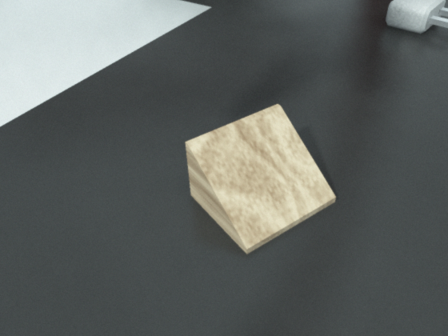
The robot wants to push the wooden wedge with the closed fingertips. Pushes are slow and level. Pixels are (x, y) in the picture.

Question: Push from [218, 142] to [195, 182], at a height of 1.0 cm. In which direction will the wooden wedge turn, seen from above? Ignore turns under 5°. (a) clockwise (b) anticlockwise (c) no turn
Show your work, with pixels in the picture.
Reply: In the picture, it goes mostly down.
The center of mass is at [255, 174].
The push's line passes left of the center of mass.
Pushing down, left of the center of mass, turns it counterclockwise.
Answer: b
